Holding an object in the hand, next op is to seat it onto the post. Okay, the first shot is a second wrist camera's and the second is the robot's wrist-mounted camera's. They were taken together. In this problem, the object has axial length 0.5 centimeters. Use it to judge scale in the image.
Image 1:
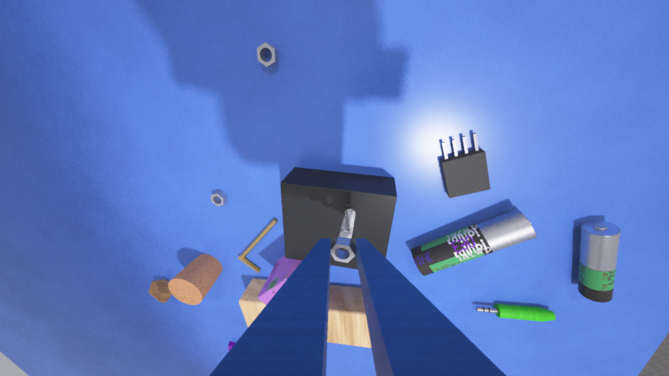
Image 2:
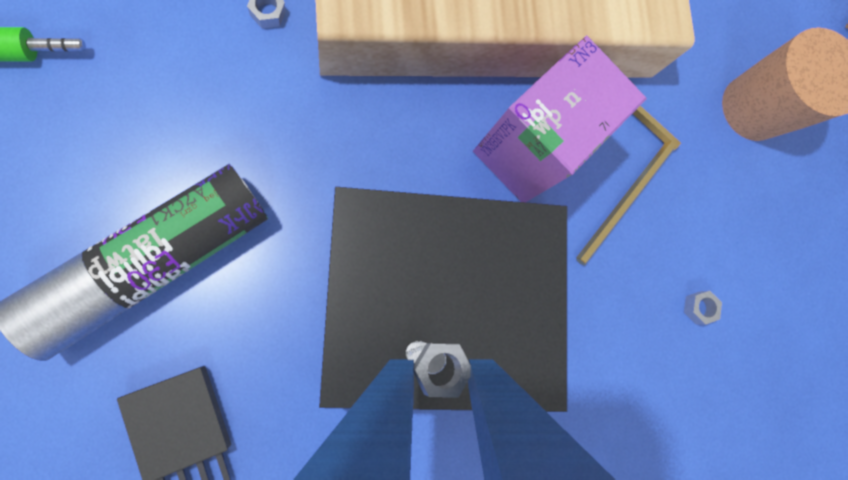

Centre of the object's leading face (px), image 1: x=344, y=245
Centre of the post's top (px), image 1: x=345, y=236
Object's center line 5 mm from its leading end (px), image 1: x=342, y=253
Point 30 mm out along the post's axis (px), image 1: x=334, y=287
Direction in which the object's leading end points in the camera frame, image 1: [0.19, -0.46, 0.87]
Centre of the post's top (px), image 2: x=432, y=359
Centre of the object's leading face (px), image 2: x=438, y=368
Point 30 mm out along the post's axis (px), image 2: x=468, y=375
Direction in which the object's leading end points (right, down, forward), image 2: [-0.19, 0.18, 0.96]
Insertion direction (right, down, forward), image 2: [-0.17, 0.14, 0.97]
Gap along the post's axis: 8.0 mm
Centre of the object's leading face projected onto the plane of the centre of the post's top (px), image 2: x=431, y=365
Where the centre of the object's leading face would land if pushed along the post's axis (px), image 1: x=346, y=234
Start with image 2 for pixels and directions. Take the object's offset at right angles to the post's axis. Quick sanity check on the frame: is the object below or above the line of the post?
Below
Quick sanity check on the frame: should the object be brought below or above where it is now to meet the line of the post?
Above
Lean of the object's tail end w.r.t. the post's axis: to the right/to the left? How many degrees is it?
Right, 1°
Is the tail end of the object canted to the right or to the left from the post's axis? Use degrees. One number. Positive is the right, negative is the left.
1
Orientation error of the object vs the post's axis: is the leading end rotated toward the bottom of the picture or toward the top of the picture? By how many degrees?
Down, 2°
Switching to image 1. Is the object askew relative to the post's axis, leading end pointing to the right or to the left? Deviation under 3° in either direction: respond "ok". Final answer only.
ok
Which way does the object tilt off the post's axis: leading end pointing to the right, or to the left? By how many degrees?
Right, 1°
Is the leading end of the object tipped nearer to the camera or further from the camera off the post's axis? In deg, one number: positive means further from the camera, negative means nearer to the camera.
-3
